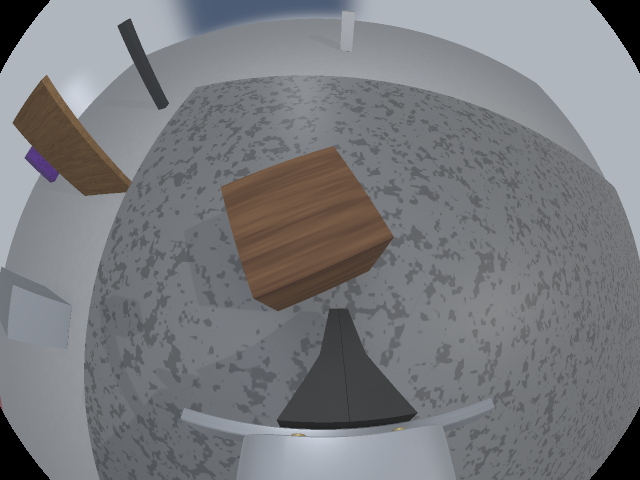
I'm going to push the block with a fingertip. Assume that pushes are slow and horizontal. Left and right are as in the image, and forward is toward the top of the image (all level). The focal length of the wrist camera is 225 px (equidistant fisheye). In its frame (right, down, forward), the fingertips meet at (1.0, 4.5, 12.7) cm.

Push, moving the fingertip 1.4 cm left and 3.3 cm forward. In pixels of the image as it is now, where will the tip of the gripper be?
(314, 264)

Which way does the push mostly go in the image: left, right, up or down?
up

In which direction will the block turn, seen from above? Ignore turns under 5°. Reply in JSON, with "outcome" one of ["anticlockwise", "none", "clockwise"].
{"outcome": "none"}

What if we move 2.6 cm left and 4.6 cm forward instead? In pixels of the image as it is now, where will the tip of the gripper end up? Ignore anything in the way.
(295, 243)
